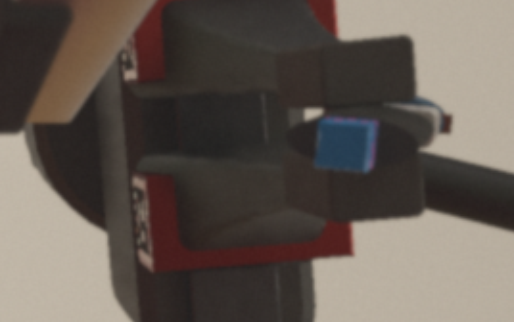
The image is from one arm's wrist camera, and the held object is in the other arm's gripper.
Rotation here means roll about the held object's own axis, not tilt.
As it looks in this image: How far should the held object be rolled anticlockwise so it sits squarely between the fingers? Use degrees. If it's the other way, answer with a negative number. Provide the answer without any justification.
9

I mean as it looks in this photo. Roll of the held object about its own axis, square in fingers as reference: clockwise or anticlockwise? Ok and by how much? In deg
9 degrees clockwise
